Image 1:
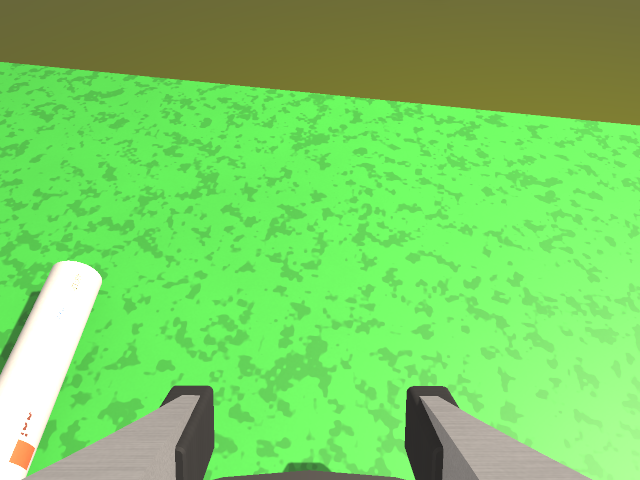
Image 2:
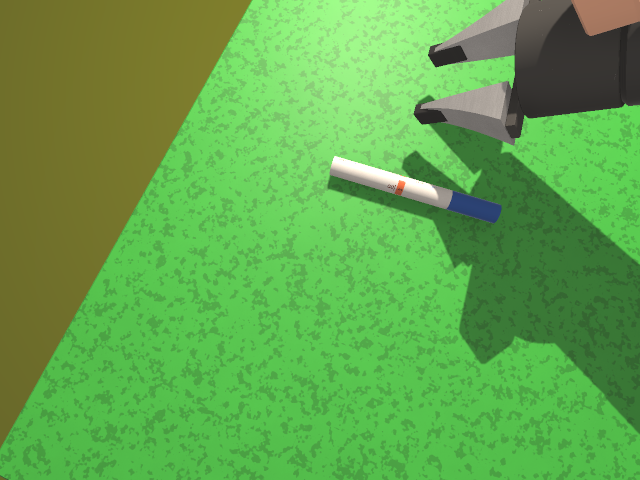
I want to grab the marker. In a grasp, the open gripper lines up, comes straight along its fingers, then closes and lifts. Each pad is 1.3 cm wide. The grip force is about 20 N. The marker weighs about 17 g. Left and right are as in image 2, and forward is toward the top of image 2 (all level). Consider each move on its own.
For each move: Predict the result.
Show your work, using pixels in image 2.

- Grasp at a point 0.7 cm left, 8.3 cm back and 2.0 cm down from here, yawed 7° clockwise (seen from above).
Open fingertips: (406, 214) and (424, 167)
Their height above the table: 0.9 cm
Way in: clear.
The fingers overlap it by 1.8 cm from their tips.
Width at the pads: 1.6 cm
Once gripped, the pads press on it about 5° from head-on.
Weight: about 17 g
Center of mass: (413, 189)
The pads can hold that.
Answer: It's held firmly, and lifts cleanly.

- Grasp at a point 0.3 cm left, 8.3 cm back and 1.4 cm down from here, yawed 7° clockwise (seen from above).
Open fingertips: (414, 213) and (432, 165)
Their height above the table: 1.5 cm
Way in: clear.
The fingers overlap it by 0.8 cm from their tips.
Width at the pads: 1.4 cm
Once gripped, the pads press on it about 15° from head-on.
Weight: about 17 g
Center of mass: (413, 189)
The pads can hold that.
Answer: It's held firmly, and lifts cleanly.

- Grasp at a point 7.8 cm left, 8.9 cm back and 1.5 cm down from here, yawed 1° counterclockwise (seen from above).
Open fingertips: (323, 222) and (336, 171)
Their height above the table: 1.4 cm
Way in: a finger hits the marker at (355, 168).
Answer: A finger hits the marker on the way in.

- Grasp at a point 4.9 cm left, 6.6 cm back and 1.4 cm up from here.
Open fingertips: (362, 182) and (377, 128)
Their height above the table: 4.3 cm
Way in: clear.
Between the pads: nothing. They close 2.9 cm to the side of it.
Answer: The fingers miss it, and close on air.

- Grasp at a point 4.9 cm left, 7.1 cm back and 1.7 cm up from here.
Open fingertips: (363, 187) and (377, 133)
Their height above the table: 4.7 cm
Way in: clear.
Between the pads: nothing. They close 3.3 cm to the side of it.
Answer: The fingers miss it, and close on air.
